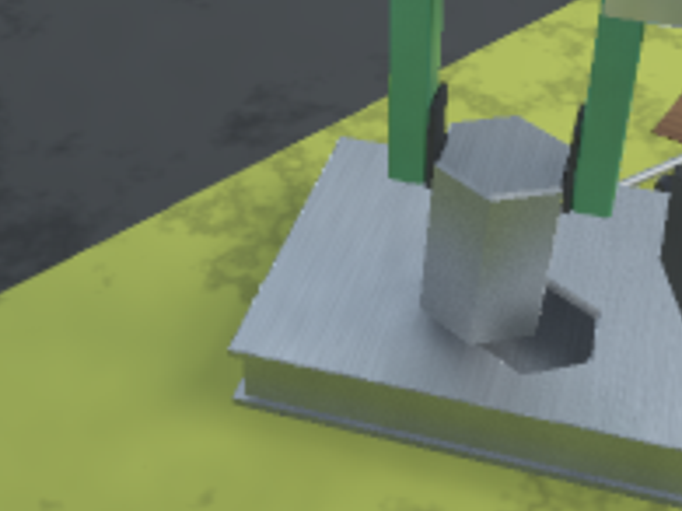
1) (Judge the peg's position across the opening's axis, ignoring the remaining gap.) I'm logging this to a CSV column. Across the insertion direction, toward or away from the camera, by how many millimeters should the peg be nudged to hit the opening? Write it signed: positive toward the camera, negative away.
6.0
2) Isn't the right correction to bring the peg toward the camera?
Yes
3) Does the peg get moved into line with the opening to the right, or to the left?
right
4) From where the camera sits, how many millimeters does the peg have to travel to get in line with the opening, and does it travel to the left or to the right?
16.7 mm, to the right
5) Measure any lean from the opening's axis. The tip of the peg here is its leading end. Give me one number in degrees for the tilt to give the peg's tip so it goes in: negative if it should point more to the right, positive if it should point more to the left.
-3°
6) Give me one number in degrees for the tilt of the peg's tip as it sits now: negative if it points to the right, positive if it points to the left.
+3°
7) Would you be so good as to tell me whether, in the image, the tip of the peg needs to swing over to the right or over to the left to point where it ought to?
It needs to swing 3° over to the right.
